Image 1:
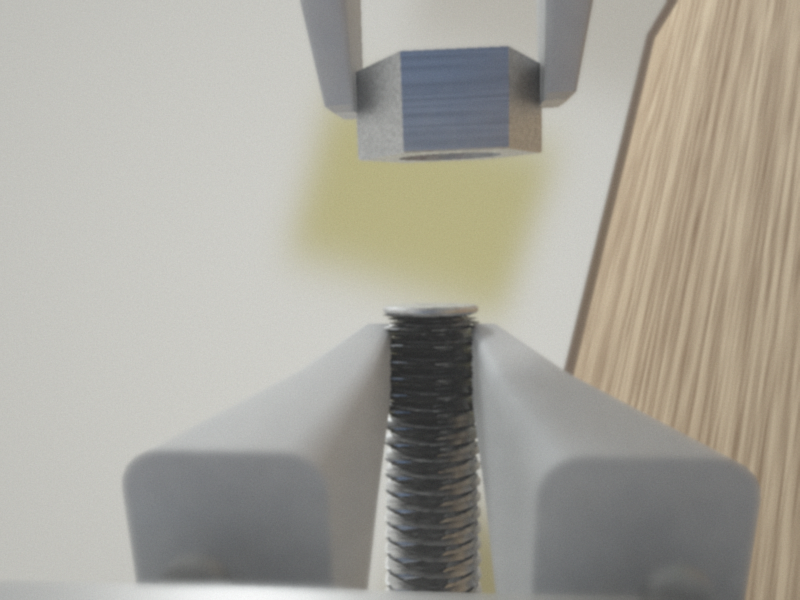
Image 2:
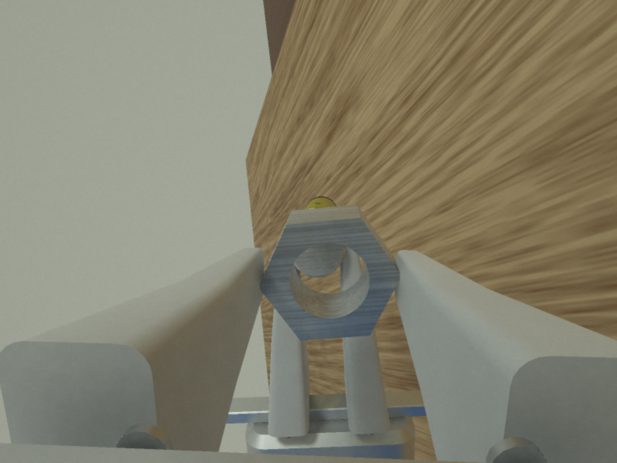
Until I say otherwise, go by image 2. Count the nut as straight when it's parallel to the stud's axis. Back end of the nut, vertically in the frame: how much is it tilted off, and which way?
7°, down
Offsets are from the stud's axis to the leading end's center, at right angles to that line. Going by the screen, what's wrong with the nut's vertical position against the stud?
It's high
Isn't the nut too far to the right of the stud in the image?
Yes
